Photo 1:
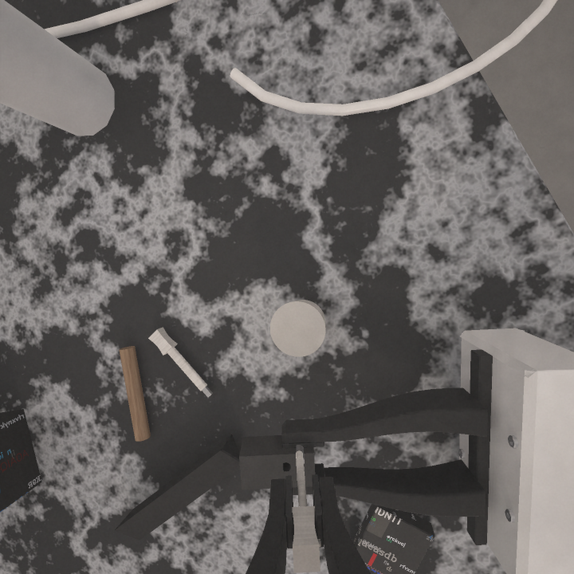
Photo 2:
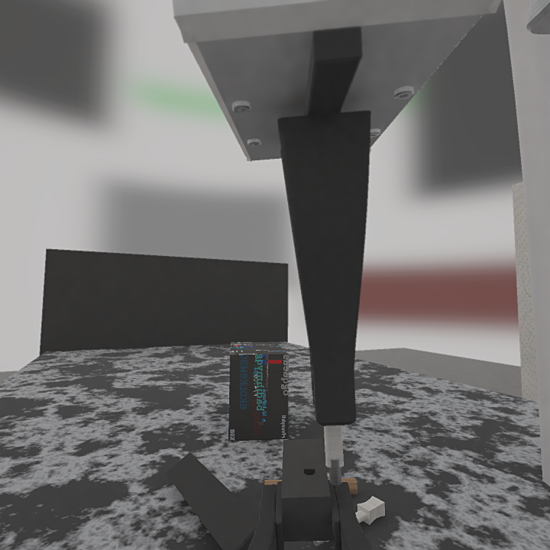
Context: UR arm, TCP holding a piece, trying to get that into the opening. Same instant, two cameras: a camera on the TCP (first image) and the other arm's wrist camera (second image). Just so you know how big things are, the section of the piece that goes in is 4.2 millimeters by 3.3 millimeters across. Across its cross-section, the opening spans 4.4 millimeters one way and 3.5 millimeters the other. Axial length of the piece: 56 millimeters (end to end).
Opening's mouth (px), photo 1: [285, 467]
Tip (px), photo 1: [298, 448]
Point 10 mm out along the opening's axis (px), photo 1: [285, 482]
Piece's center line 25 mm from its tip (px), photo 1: [301, 487]
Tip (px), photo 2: [335, 481]
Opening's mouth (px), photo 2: [309, 471]
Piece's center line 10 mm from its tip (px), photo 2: [334, 455]
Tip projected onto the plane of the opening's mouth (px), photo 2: [335, 482]
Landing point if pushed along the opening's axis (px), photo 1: [298, 448]
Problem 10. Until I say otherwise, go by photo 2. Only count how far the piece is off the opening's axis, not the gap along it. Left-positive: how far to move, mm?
9.2 mm
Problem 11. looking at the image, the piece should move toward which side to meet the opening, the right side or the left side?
the left side
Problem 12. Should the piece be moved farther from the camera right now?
Yes
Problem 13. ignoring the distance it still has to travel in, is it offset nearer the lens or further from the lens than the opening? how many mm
nearer the lens, 5.8 mm
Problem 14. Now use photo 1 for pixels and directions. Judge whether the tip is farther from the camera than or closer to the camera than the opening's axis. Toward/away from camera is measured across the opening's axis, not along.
Closer
